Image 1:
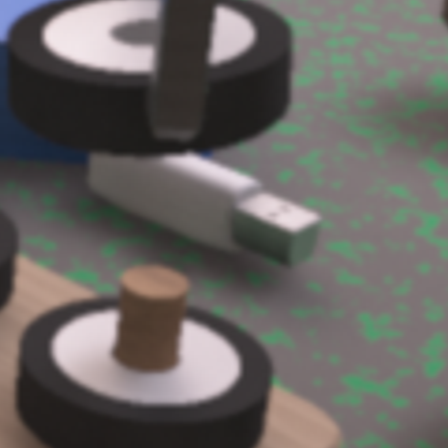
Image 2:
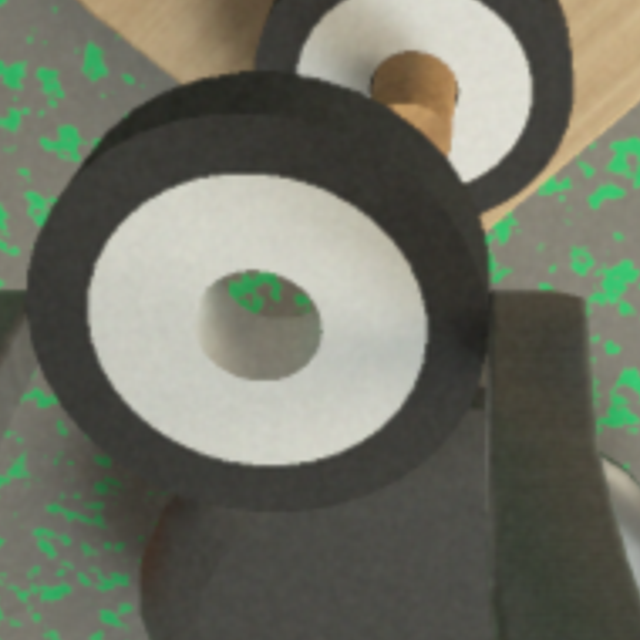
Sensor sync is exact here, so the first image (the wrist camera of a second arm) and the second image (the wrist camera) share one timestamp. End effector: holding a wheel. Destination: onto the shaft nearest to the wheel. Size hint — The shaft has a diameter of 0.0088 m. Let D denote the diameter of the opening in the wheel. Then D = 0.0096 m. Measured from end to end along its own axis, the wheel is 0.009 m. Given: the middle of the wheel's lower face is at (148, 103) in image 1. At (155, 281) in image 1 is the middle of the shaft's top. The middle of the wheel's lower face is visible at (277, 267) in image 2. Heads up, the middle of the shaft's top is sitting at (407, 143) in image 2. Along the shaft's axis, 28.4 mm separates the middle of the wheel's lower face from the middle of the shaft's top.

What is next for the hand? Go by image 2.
Swing the wheel's rear end 6 degrees away from the camera, pivoting on its leading end. Move the wheel 9.1 mm right and 2.7 mm away from the camera. Then slide it straight on.
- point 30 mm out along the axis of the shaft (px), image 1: (182, 69)
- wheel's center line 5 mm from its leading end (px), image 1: (148, 65)
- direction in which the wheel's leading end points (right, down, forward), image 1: [0.04, 0.90, 0.43]
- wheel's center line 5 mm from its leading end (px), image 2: (267, 298)
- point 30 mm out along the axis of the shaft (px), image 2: (382, 325)
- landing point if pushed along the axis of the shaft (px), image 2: (320, 101)
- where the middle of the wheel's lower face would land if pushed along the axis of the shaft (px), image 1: (123, 309)
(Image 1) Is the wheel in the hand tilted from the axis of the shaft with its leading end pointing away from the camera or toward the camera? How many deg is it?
away, 1 degree
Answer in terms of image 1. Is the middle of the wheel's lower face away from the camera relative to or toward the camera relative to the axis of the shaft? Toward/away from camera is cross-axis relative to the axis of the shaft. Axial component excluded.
toward
